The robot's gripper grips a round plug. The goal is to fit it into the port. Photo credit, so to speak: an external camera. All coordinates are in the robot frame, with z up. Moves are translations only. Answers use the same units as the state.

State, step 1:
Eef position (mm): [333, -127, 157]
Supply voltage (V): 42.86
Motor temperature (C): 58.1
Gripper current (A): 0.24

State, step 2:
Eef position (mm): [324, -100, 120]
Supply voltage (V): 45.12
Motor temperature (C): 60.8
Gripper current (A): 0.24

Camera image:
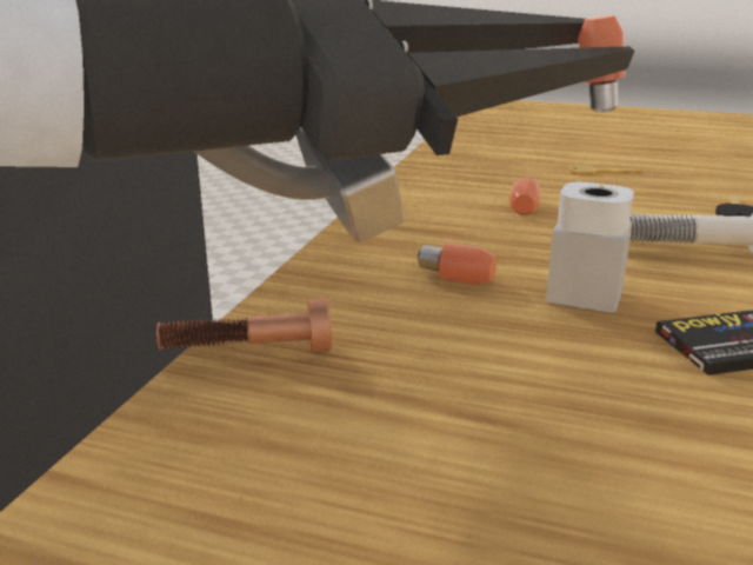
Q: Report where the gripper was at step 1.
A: [333, -127, 157]

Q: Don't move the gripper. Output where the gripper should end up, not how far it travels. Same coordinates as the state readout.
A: [324, -100, 120]
